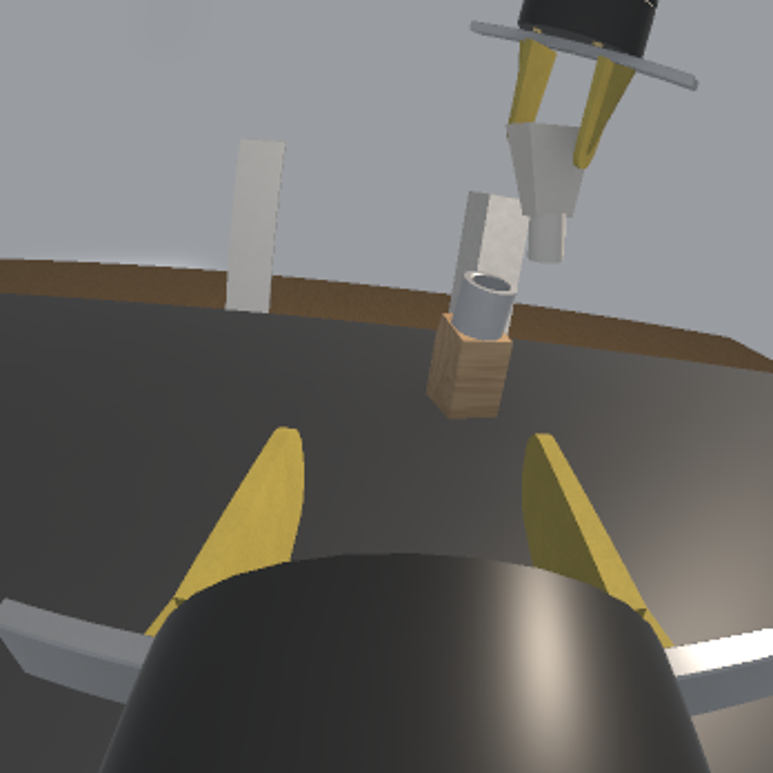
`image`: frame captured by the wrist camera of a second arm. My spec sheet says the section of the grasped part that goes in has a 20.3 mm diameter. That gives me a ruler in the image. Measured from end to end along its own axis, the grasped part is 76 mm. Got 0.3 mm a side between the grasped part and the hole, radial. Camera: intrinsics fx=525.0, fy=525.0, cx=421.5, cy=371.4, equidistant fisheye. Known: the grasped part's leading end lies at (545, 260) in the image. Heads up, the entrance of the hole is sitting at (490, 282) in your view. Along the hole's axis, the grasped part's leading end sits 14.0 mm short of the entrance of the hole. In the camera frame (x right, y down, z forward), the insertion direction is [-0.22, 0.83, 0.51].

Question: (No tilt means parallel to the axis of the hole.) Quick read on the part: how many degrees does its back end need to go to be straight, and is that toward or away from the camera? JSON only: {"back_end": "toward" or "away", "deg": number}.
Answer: {"back_end": "toward", "deg": 5}
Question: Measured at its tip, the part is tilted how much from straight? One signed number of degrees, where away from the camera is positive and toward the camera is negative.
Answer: -5°
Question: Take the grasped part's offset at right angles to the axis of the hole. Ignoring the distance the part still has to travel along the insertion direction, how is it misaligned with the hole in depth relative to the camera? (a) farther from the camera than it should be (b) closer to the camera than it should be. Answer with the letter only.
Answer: a
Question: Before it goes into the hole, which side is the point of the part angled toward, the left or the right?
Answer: It's angled toward the right.
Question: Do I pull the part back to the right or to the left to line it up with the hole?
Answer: left
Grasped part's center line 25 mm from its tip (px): (547, 216)
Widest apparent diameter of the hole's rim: 39 px
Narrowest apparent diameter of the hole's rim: 13 px
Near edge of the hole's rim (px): (488, 288)
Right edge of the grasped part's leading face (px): (562, 261)
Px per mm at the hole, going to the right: 1.9
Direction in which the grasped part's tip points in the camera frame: [0.01, 0.92, 0.39]
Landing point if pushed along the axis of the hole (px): (538, 282)
